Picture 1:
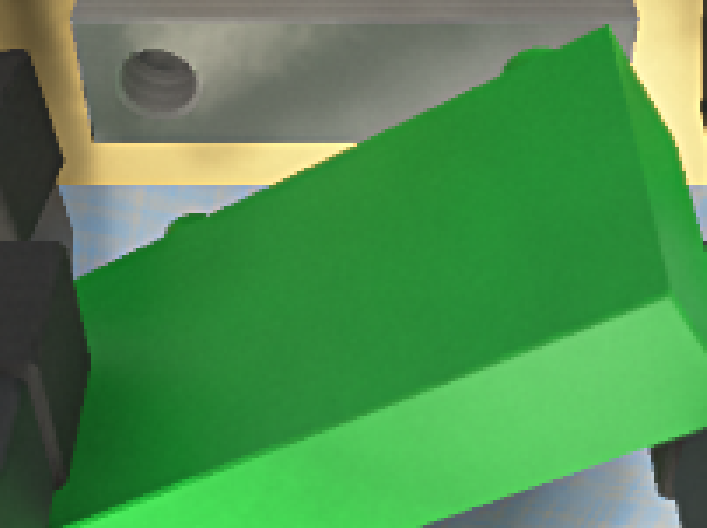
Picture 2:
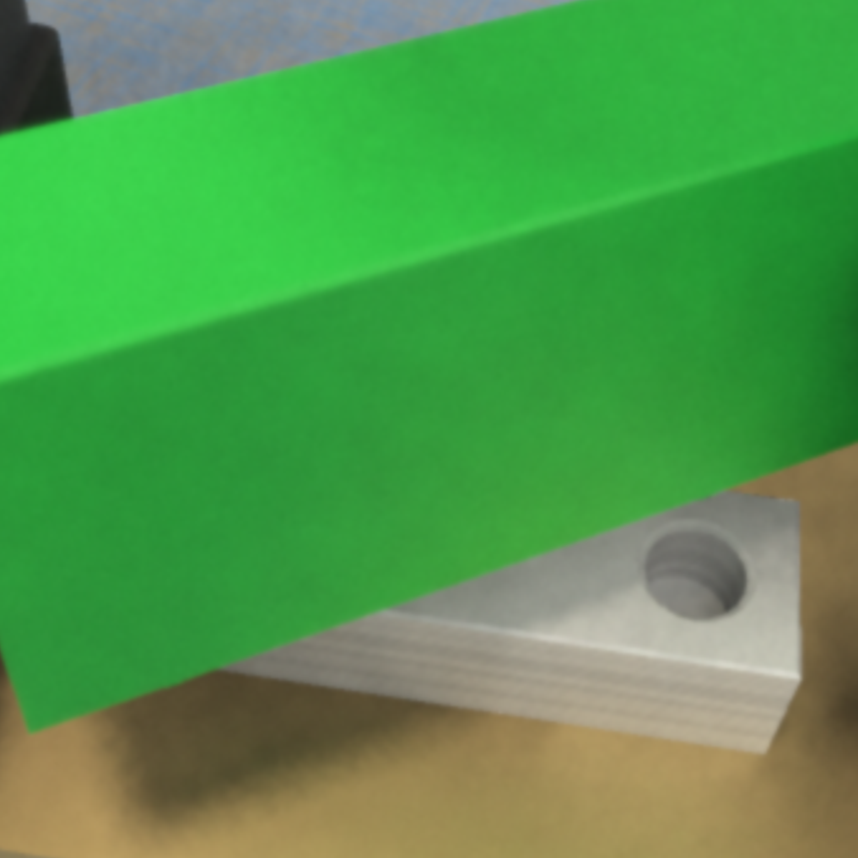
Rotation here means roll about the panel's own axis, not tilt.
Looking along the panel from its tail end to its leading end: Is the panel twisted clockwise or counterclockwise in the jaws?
Counterclockwise
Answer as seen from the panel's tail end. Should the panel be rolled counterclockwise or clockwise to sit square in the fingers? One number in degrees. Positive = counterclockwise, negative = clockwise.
-32
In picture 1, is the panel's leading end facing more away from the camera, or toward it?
Away
